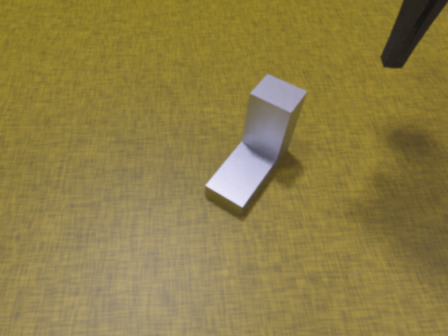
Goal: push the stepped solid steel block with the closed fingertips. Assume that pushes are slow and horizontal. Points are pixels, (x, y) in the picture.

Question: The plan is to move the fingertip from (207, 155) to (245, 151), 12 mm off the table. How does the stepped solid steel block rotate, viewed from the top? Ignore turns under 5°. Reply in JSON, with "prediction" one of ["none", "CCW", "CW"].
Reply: {"prediction": "CCW"}
